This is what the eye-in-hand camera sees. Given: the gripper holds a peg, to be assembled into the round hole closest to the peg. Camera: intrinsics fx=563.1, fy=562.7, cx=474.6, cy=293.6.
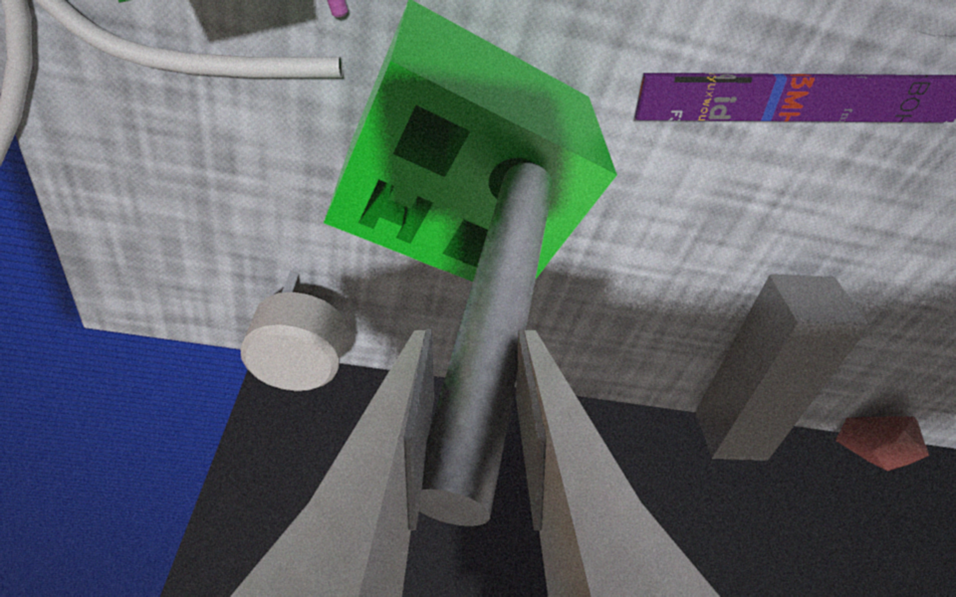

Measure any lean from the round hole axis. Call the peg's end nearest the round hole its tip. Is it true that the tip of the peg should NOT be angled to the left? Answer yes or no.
no
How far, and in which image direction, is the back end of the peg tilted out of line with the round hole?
12° to the left
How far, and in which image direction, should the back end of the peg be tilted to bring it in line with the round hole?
12° to the right
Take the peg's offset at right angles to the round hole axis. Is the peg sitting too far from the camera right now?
No
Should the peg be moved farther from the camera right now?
Yes
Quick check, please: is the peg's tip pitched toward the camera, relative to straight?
Yes
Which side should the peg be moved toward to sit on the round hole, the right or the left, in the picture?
left
